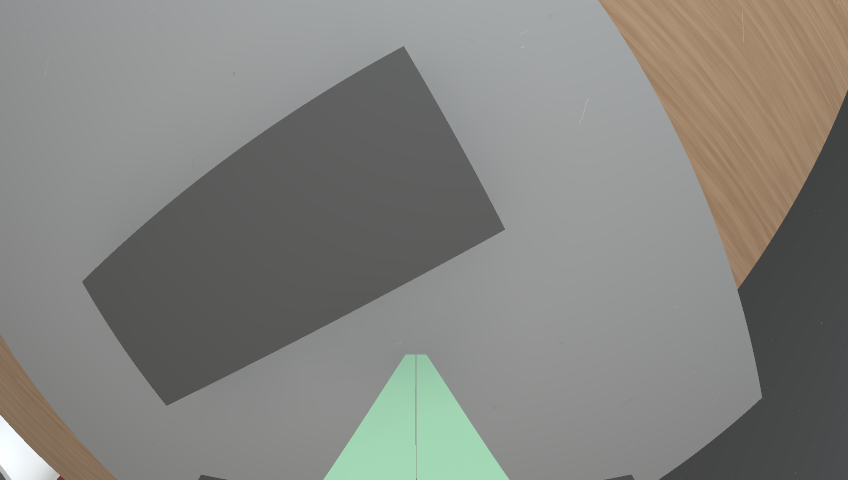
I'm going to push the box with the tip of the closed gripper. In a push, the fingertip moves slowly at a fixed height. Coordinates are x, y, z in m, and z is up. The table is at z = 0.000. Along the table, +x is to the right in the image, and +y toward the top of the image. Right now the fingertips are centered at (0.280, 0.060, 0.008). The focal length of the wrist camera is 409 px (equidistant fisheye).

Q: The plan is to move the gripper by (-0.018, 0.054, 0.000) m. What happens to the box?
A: It slides, and turns counterclockwise by about 20° (seen from above).
